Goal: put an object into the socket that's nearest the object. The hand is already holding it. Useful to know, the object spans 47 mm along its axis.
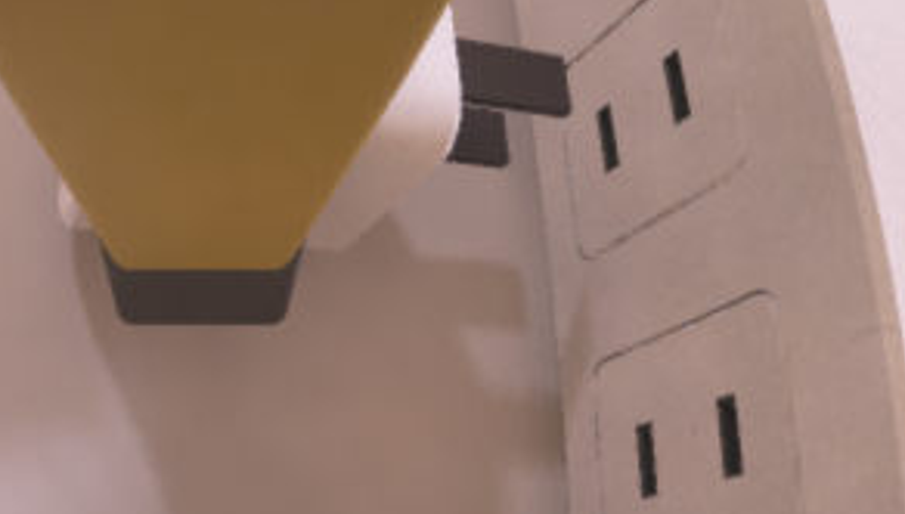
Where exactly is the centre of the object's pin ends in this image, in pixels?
(535, 115)
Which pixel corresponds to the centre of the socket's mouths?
(640, 113)
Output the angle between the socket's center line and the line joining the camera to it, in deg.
54°
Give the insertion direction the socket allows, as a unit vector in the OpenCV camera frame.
[0.97, 0.09, 0.24]
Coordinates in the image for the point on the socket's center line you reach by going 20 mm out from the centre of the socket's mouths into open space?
(476, 85)
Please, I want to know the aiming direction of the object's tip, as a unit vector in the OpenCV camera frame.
[0.97, 0.09, 0.24]
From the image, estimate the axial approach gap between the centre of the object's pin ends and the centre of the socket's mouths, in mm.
10.1 mm
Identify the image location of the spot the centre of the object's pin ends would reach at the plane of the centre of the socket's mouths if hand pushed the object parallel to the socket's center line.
(612, 127)
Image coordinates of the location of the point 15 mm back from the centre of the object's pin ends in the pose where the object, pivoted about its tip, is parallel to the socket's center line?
(406, 95)
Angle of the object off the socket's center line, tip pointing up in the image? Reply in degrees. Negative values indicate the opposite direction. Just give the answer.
0
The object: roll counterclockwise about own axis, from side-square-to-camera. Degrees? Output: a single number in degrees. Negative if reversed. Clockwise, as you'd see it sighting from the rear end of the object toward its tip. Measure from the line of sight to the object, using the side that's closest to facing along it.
30
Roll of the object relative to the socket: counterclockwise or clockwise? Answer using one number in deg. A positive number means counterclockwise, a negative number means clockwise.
0
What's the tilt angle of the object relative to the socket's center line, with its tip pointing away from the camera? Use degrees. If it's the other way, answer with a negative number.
0
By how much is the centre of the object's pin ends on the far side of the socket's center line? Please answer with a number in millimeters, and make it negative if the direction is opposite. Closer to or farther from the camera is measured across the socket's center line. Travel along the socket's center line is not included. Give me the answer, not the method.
4.8
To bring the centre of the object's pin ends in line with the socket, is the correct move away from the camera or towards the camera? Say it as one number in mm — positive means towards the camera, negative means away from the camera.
4.8
